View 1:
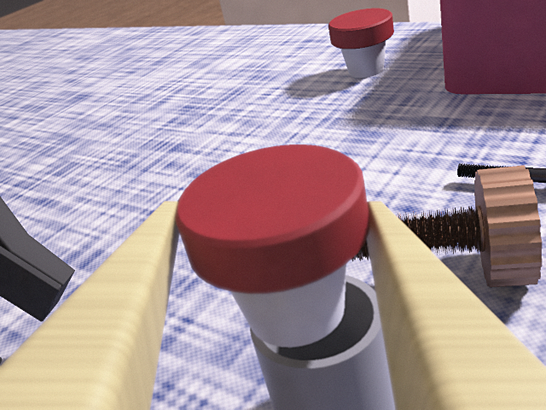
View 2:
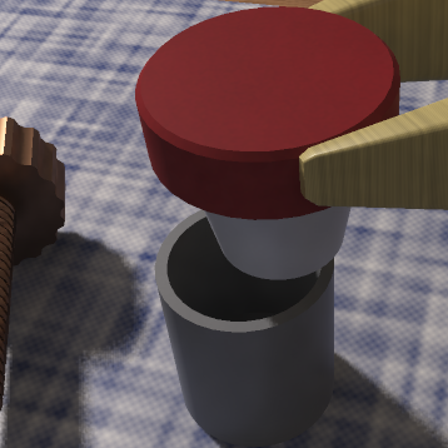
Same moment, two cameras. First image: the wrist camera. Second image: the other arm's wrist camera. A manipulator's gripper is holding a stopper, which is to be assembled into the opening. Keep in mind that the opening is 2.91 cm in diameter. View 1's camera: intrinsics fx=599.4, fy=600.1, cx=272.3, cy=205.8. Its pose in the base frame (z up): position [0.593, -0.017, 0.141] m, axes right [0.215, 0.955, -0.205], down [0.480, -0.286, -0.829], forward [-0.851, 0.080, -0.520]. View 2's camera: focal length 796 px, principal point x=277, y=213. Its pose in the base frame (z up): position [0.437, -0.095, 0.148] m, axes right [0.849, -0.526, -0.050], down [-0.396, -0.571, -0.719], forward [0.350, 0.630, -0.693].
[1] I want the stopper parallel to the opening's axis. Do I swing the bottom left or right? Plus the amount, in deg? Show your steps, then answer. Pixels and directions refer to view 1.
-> Bottom at x=296, y=312
30 mm back along its center line: x=270, y=204
If it were straight, that would be at x=269, y=206
The difference has a component of 1.2 px right
At about 4.79 px/mm, that's 1.2 / 4.79 = 0.3 mm
Its top leans asin(0.3 / 30) = 1° that way, so its bottom points left
So: Right, 1 degree
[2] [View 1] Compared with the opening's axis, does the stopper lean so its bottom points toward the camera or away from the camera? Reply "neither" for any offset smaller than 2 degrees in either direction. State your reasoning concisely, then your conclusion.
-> Bottom at x=296, y=312
30 mm back along its center line: x=270, y=204
If it were straight, that would be at x=269, y=206
The difference has a component of 1.4 px away from the camera
At about 2.48 px/mm, that's 1.4 / 2.48 = 0.6 mm
Its top leans asin(0.6 / 30) = 1° that way, so its bottom points toward the camera
So: neither
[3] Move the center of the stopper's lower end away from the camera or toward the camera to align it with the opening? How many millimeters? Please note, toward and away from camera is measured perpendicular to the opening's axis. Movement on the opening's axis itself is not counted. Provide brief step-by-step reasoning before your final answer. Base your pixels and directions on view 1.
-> View 1: bottom at x=296, y=312, opening at x=315, y=316
View 2: bottom at x=281, y=232, opening at x=244, y=260
Let g be the gap along the axis, d the offset away from view 1's camera, and s the offset to the right in view 1
s ≈ -4.2 mm
In view 1 it looks 1.9 mm out along the axis: 0.74 g + 0.67 d + 0.01 s = 1.9
In view 2 it looks 7.2 mm across the axis (right is positive): -0.95 d - 0.33 s = 7.2
Solving: g = 8.2 mm, d = -6.1 mm
So: Away, 6.1 mm
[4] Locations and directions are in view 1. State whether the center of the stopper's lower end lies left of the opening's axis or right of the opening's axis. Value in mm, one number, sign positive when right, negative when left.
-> -4.2
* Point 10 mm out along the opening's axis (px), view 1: x=308, y=285
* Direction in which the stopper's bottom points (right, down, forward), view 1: [0.20, 0.84, 0.50]
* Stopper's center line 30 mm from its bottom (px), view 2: x=268, y=94
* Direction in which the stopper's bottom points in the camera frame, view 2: [0.07, 0.72, 0.69]
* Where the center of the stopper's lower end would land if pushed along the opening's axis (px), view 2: x=283, y=263
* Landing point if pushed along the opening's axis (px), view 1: x=302, y=337
